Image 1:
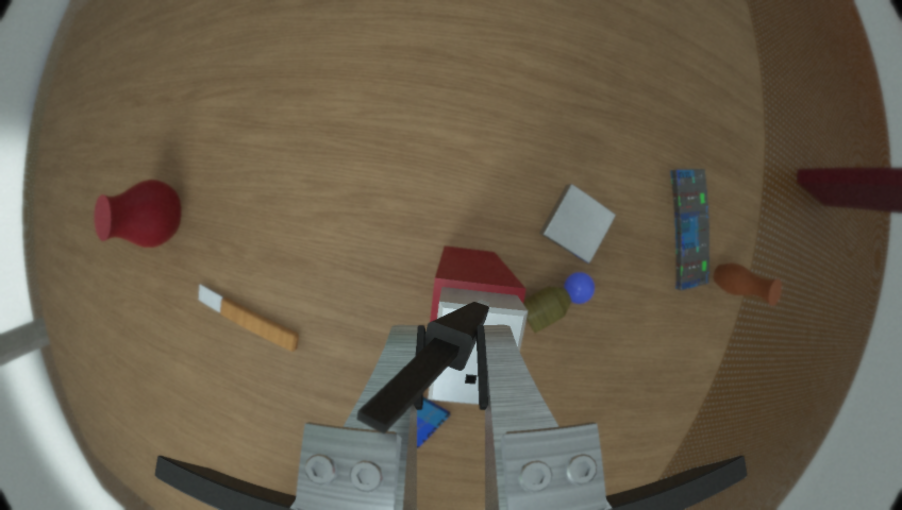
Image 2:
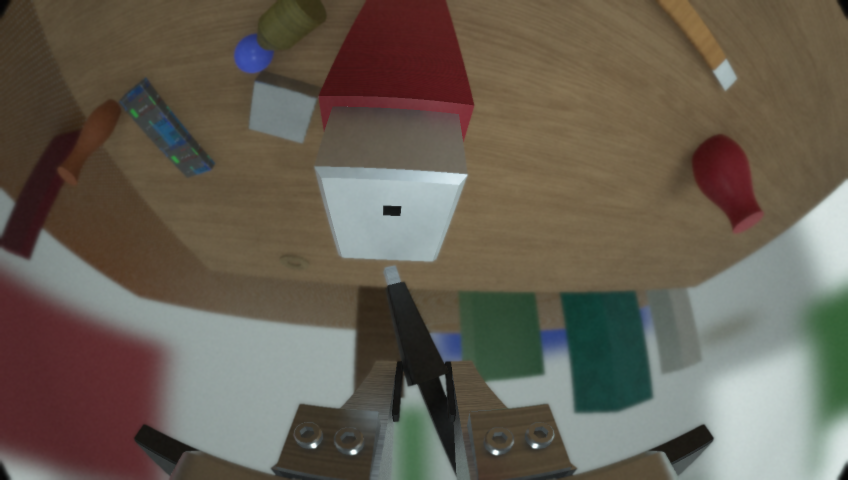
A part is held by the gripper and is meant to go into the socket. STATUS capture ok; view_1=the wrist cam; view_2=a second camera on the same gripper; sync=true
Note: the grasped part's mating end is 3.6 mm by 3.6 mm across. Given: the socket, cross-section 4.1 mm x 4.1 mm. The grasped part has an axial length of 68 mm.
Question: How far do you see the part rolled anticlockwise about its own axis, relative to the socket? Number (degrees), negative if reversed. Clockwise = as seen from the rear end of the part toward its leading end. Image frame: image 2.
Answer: -7
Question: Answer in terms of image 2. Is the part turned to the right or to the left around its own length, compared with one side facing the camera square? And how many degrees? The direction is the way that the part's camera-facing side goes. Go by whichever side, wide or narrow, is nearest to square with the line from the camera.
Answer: Right, 15°
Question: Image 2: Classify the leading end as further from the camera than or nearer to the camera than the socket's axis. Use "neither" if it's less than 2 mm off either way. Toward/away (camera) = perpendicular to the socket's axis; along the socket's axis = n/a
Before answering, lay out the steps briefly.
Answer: Image 2: leading end at (389, 268), socket at (392, 210)
Image 1: leading end at (483, 305), socket at (470, 379)
Let g be the gap along the axis, d the offset away from image 2's camera, and s the offset to the right in image 2
s ≈ 0.0 mm
In image 2 it looks 18.2 mm out along the axis: 0.83 g + 0.56 d = 18.2
In image 1 it looks -24.0 mm out along the axis: 0.52 g - 0.83 d - 0.18 s = -24.0
Solving: g = 1.7 mm, d = 30.0 mm
Final answer: Further
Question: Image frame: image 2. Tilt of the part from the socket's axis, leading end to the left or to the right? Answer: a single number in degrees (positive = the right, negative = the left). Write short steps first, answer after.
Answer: Leading end at (389, 268)
50 mm back along its center line: (444, 423)
If it were straight, that would be at (386, 432)
The difference has a component of 57.8 px to the right
At about 3.6 px/mm, that's 57.8 / 3.6 = 16.1 mm
Its rear end leans asin(16.1 / 50) = 19° that way, so its leading end points to the left
Final answer: -19
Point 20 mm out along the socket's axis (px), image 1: (473, 410)
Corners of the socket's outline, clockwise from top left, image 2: (383, 205), (401, 206), (400, 216), (383, 215)
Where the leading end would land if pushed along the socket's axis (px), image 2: (389, 263)
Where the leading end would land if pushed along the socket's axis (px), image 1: (483, 304)
